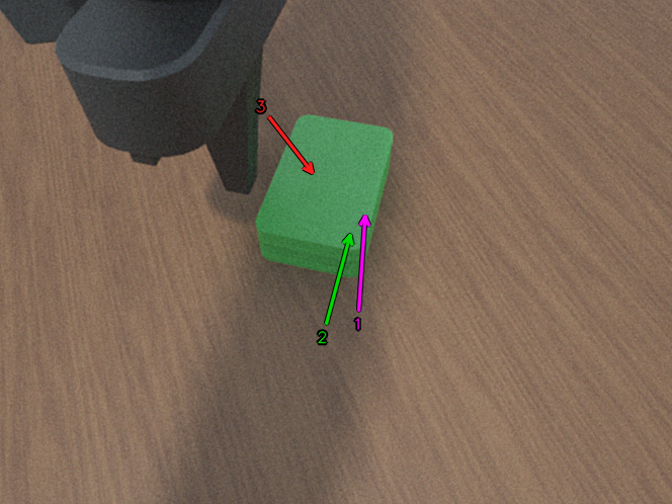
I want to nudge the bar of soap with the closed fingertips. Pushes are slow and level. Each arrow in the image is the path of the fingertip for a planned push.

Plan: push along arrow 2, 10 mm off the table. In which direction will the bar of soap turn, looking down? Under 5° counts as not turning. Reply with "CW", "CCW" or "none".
CCW

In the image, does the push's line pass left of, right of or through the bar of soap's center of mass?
Right of it

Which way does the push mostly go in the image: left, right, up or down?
up

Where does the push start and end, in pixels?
From (326, 323) to (350, 235)
